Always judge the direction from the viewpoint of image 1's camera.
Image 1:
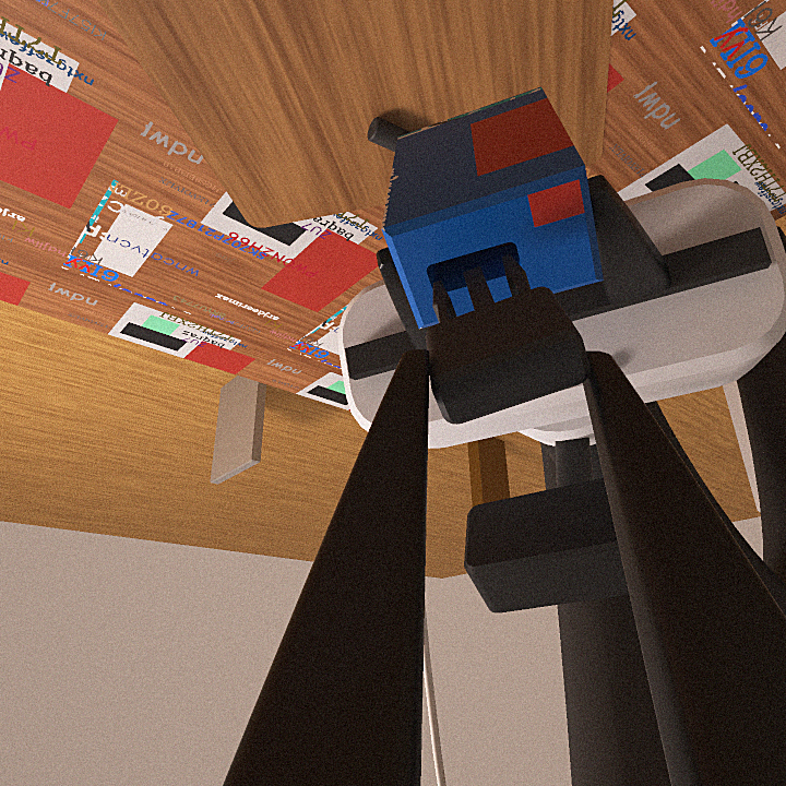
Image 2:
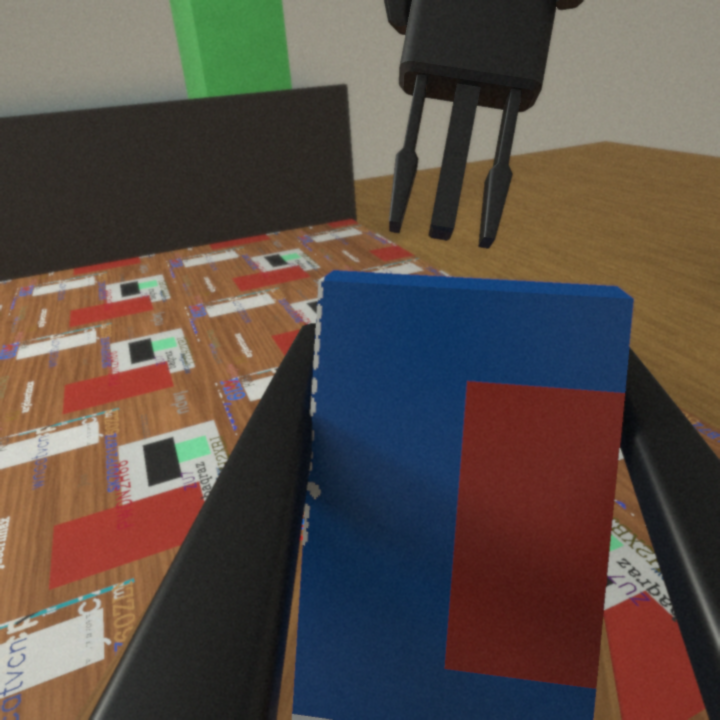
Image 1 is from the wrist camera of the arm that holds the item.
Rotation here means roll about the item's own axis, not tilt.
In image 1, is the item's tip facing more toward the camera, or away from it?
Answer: away

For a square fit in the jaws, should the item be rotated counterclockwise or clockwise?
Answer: clockwise
